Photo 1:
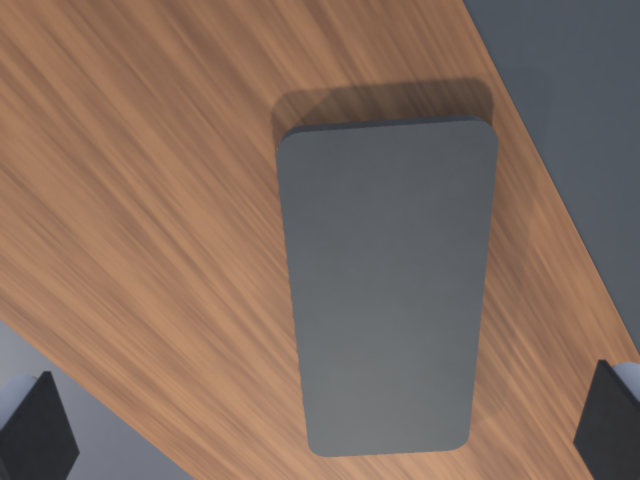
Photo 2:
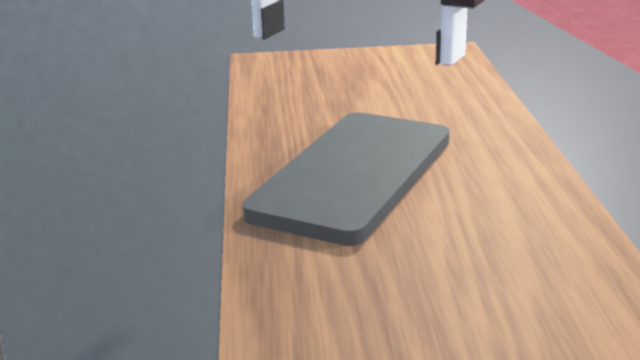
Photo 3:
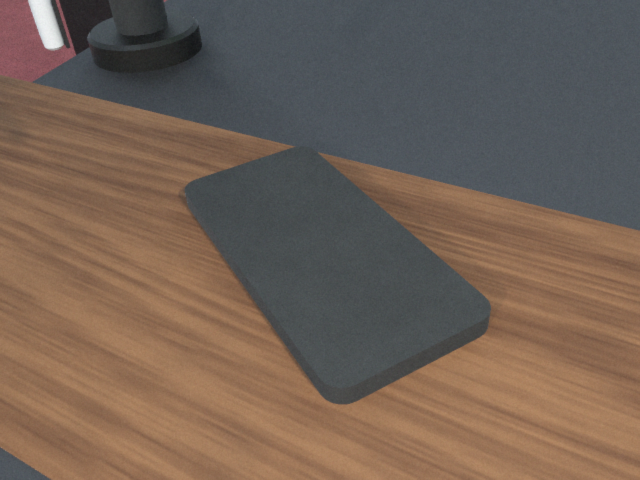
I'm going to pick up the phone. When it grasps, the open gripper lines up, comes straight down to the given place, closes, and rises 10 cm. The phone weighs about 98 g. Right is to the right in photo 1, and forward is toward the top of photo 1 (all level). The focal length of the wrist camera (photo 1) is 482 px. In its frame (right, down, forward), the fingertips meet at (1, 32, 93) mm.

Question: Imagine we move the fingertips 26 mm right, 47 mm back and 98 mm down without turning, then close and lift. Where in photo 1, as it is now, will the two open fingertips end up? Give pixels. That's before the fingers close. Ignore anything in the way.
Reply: (263, 313) and (501, 308)

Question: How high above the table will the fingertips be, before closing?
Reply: 7 mm

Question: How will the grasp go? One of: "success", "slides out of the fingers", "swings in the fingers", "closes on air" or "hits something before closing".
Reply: success

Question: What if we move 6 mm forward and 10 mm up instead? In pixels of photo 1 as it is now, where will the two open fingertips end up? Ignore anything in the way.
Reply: (33, 432) and (619, 420)
